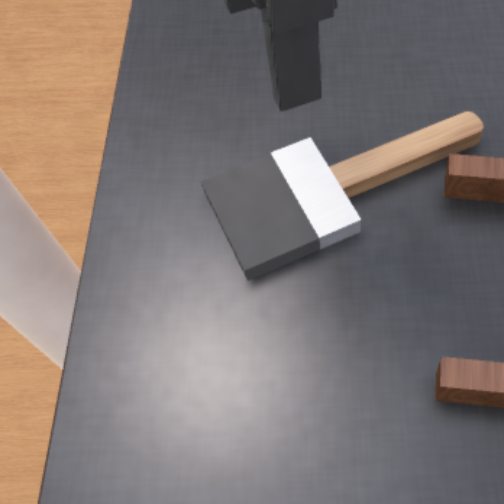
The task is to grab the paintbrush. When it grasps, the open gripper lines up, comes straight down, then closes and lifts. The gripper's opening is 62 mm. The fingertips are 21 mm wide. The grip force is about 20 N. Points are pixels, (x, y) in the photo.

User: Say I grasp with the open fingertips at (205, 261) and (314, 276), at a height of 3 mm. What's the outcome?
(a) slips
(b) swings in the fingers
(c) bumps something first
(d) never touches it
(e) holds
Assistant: a
